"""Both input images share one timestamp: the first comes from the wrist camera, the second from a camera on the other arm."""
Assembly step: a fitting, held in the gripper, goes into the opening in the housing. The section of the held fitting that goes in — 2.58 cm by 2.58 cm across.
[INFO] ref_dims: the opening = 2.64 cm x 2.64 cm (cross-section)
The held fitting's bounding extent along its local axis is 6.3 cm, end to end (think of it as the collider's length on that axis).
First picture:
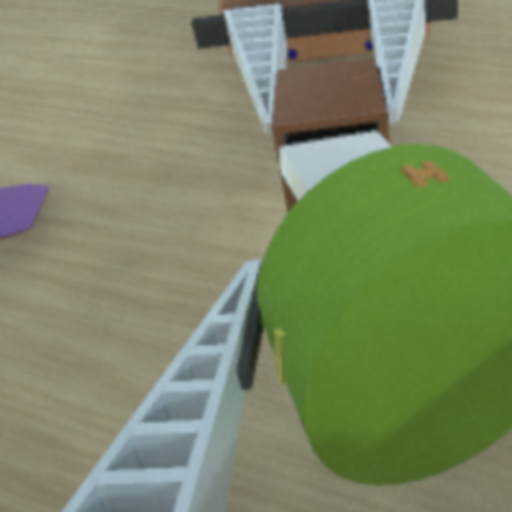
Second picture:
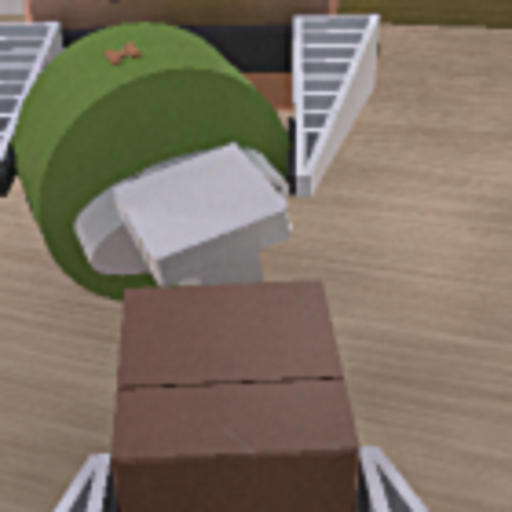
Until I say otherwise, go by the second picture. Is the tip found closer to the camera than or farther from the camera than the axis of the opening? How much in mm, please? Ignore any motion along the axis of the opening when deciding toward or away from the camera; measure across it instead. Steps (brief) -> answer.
The second picture: tip at (234, 287), opening at (225, 357)
The first picture: tip at (327, 181), opening at (336, 167)
Let g be the gap along the axis, d the offset away from the second picture's camera, and s the offset to the right in the second picture
s ≈ 2.4 mm
In the second picture it looks 12.4 mm out along the axis: 0.66 g - 0.75 d + 0.01 s = 12.4
In the first picture it looks 3.5 mm out along the axis: 0.55 g + 0.84 d + 0.02 s = 3.5
Solving: g = 13.4 mm, d = -4.7 mm
=> 4.7 mm closer

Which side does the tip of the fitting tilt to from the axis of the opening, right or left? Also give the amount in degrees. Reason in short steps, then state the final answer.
Tip at (234, 287)
50 mm back along its center line: (149, 163)
If it were straight, that would be at (222, 154)
The difference has a component of 72.7 px left
At about 4.42 px/mm, that's 72.7 / 4.42 = 16.4 mm
Its rear end leans asin(16.4 / 50) = 19° that way, so its tip points right
=> 19° right

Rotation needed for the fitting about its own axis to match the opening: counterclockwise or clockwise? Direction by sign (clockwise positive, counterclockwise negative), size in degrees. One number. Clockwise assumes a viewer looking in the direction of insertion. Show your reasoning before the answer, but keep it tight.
Across its tip, its midline runs from (171, 312) to (295, 262)
Matched to the opening, that would run from (170, 304) to (296, 270)
So it's rolled about 9° clockwise
=> -9
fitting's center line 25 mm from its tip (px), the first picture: (367, 236)
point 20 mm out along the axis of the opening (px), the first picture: (339, 210)
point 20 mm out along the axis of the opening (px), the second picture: (221, 287)
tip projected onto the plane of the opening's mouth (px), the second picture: (238, 335)
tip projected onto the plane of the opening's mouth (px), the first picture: (326, 154)

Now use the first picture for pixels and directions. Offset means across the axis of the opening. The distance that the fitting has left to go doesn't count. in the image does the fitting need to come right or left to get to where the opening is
right

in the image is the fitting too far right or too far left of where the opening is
too far left

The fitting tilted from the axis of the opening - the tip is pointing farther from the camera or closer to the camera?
farther
